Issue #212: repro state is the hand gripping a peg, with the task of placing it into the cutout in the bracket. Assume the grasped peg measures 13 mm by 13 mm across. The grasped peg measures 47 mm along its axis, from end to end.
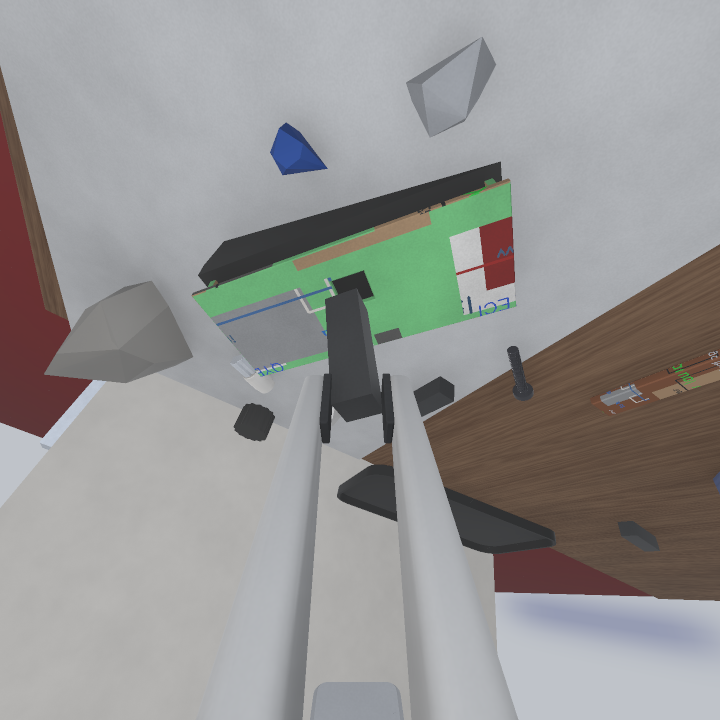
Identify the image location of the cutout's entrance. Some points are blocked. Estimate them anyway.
(353, 290)

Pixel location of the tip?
(346, 305)

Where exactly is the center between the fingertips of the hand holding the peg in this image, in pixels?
(356, 384)

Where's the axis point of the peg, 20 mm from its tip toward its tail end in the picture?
(351, 343)

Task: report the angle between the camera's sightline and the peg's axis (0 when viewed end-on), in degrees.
43 deg

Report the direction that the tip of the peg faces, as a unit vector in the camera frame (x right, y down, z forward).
[-0.10, -0.79, 0.60]

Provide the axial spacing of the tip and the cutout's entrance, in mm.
13.8 mm

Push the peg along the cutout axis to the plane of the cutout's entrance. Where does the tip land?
(347, 285)

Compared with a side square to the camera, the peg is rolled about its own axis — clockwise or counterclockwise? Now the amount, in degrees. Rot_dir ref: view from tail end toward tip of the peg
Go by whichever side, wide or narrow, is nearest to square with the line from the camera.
Counterclockwise, 16 deg

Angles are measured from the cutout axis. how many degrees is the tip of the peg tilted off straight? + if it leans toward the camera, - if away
+7°

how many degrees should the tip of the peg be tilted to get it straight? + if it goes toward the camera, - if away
-7°

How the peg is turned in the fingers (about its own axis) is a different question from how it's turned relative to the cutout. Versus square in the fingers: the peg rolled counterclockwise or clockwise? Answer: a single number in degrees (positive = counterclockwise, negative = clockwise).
20

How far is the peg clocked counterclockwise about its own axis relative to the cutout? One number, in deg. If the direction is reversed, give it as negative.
0

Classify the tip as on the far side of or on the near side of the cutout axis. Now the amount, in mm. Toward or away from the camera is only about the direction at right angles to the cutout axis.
Near side, 2.6 mm

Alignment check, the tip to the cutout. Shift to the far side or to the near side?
Far side
